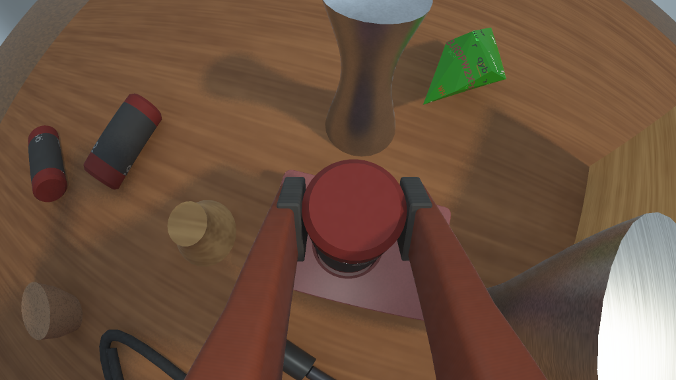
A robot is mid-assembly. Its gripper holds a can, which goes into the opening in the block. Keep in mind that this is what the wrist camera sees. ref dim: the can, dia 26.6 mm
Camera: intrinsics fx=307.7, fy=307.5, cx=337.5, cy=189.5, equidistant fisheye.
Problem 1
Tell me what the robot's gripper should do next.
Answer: It's lined up and straight, so slide it straight in.
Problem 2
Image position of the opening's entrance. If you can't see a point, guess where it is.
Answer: (348, 242)
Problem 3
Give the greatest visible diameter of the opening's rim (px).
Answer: 67 px
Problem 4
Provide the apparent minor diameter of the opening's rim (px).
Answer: 65 px
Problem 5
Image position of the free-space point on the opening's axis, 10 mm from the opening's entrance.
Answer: (348, 238)
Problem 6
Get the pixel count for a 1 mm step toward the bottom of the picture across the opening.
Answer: 2.4
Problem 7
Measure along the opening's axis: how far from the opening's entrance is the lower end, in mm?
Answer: Unclear when looking along the axis: roughly 0 to 6 mm. A look from the side would help.
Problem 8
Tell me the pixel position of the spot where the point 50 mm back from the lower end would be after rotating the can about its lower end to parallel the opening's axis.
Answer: (354, 208)
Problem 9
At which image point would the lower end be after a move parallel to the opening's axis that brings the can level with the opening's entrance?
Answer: (348, 241)
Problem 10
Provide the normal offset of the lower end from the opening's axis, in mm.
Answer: 0 mm
